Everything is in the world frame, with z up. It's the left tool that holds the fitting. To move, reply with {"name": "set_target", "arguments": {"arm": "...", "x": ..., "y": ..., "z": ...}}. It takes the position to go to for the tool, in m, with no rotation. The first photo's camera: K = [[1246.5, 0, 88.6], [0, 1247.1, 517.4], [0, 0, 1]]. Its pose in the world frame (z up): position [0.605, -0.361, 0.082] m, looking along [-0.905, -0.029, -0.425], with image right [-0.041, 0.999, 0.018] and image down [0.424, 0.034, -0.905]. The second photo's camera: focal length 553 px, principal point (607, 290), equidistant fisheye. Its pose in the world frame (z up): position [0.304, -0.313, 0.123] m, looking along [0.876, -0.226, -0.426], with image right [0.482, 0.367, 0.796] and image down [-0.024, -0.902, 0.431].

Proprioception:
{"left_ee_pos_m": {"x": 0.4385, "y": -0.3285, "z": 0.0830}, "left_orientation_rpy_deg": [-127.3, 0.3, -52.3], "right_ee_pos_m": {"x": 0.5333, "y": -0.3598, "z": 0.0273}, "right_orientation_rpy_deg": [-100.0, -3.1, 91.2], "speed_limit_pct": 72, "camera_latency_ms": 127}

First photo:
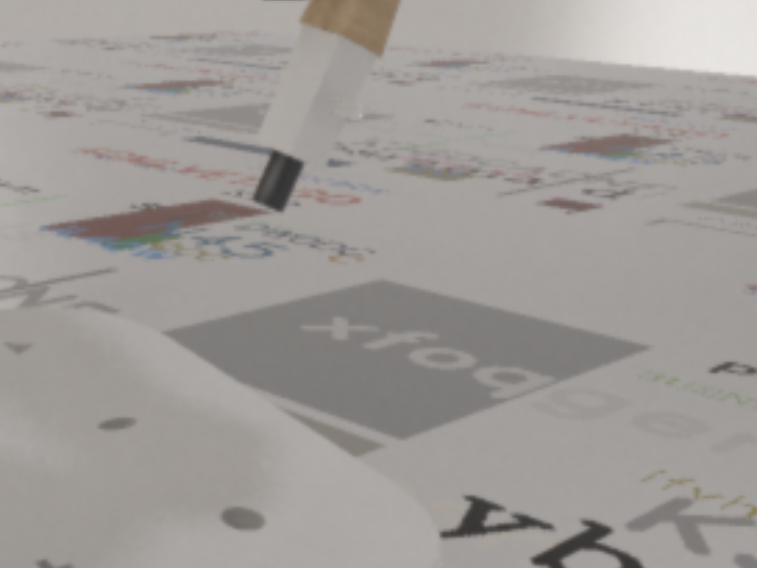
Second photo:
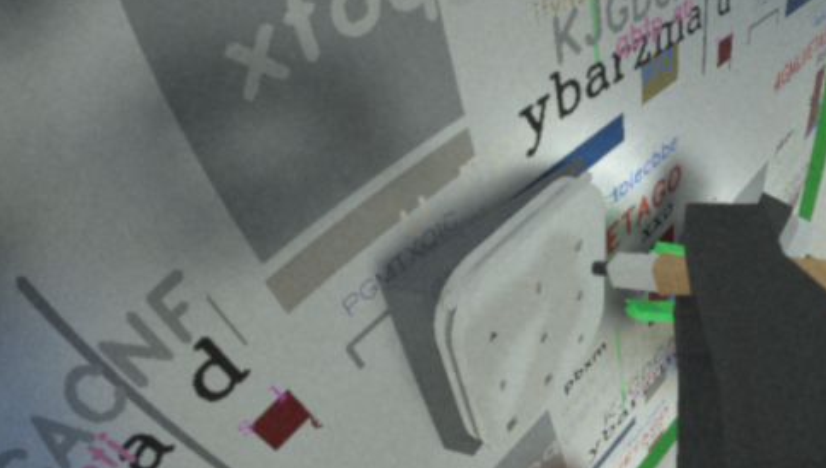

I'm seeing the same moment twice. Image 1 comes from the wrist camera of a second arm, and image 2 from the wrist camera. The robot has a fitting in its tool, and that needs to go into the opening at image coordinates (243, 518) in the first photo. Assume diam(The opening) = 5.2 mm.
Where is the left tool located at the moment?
{"x": 0.4385, "y": -0.3285, "z": 0.0830}
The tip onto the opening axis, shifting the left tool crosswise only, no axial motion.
{"name": "set_target", "arguments": {"arm": "left", "x": 0.4764, "y": -0.3302, "z": 0.0790}}
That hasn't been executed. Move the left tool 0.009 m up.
{"name": "set_target", "arguments": {"arm": "left", "x": 0.4385, "y": -0.3285, "z": 0.0920}}
